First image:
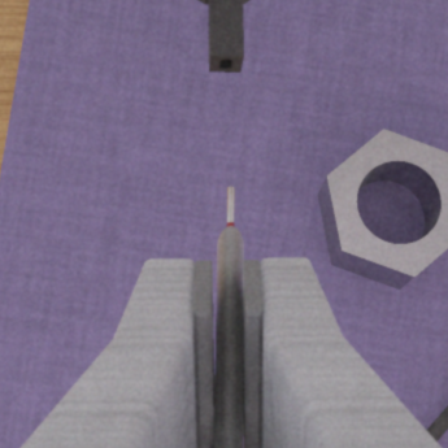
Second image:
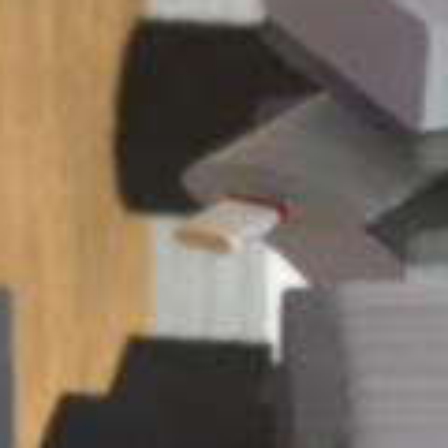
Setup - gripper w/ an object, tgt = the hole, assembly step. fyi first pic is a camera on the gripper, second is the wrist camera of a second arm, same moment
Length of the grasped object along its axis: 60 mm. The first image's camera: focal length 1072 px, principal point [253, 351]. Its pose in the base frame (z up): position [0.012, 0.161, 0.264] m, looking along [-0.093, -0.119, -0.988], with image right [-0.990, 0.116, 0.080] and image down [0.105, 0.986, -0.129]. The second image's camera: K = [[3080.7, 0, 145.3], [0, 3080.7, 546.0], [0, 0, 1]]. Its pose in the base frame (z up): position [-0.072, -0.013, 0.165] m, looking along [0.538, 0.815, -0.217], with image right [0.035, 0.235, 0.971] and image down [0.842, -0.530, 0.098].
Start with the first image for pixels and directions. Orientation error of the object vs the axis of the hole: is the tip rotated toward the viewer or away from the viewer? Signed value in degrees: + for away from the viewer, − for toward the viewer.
22
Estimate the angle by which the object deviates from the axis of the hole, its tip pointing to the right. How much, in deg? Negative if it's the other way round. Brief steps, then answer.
Tip at [230, 193]
30 mm back along its center line: [228, 416]
If it were straight, that would be at [233, 430]
The difference has a component of 4.4 px to the left
At about 8.26 px/mm, that's 4.4 / 8.26 = 0.5 mm
Its rear end leans asin(0.5 / 30) = 1° that way, so its tip points to the right
=> 1
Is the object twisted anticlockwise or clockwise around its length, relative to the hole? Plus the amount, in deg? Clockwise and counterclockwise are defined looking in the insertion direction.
2° anticlockwise
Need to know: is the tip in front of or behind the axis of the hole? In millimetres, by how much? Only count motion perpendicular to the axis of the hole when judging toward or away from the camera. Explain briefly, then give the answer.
The first image: tip at [230, 193], hole at [226, 64]
The second image: tip at [201, 240], hole at [200, 379]
Let g be the gap along the axis, d the offset away from the first image's camera, and s the offset to the right in the first image
s ≈ 0.4 mm
In the first image it looks 15.9 mm out along the axis: 0.96 g + 0.29 d = 15.9
In the second image it looks -2.0 mm across the axis (right is positive): -0.98 d - 0.21 s = -2.0
Solving: g = 16.0 mm, d = 2.0 mm
=> 2.0 mm behind
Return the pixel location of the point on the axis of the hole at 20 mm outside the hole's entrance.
[227, 223]
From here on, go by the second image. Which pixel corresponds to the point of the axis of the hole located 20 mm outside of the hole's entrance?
[248, 223]
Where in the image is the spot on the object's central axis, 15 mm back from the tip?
[332, 162]
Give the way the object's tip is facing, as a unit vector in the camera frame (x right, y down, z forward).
[-0.49, 0.37, -0.79]
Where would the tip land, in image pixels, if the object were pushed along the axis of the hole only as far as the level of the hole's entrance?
[158, 366]
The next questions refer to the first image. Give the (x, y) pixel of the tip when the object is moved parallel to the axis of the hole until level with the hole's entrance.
[229, 69]
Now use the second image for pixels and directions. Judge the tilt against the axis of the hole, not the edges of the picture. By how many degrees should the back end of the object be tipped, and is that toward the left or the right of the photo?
21°, toward the left.
